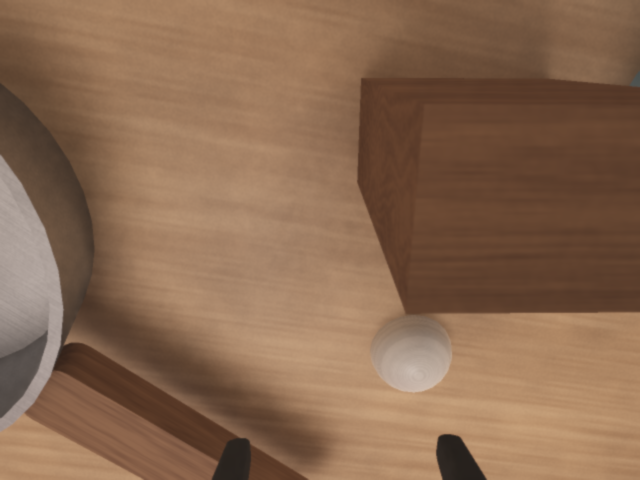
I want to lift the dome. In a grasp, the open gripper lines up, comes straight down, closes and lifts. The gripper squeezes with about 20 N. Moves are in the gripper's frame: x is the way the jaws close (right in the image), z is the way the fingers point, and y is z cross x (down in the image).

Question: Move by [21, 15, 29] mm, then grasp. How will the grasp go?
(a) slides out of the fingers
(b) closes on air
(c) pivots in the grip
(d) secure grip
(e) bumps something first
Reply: b

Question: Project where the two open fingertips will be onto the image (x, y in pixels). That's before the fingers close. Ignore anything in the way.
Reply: [322, 413] and [469, 410]

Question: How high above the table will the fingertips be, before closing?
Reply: 19 mm
